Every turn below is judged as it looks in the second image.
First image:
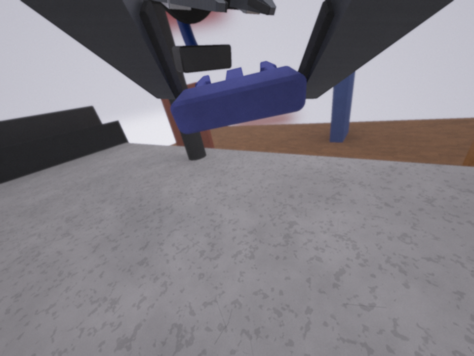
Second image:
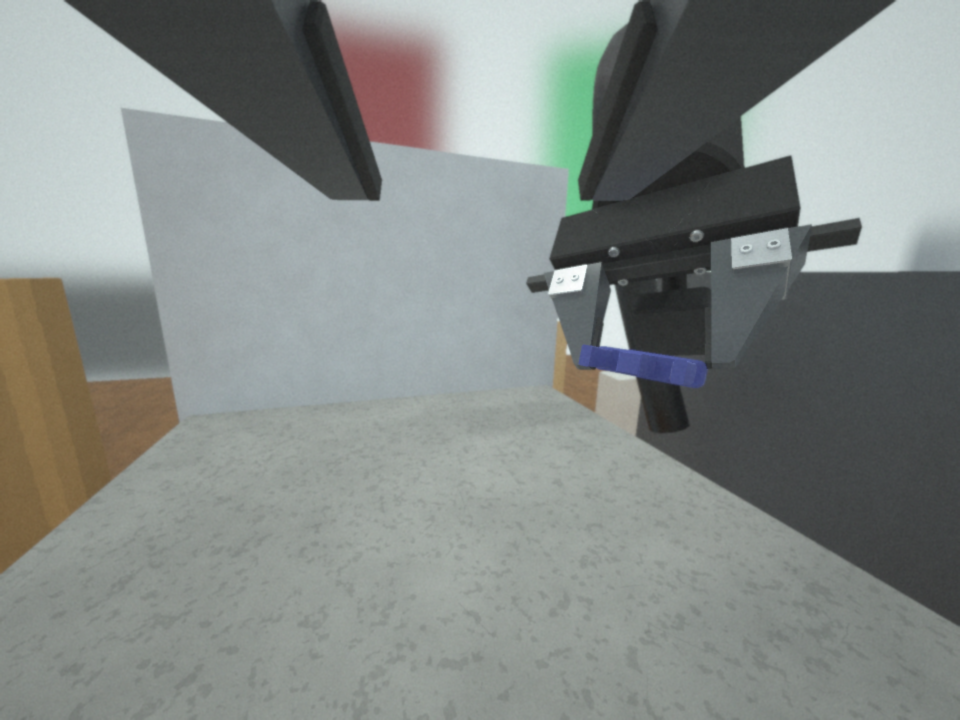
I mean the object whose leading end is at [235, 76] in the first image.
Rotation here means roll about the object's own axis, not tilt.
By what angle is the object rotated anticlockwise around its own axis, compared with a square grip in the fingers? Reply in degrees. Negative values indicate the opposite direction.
-12
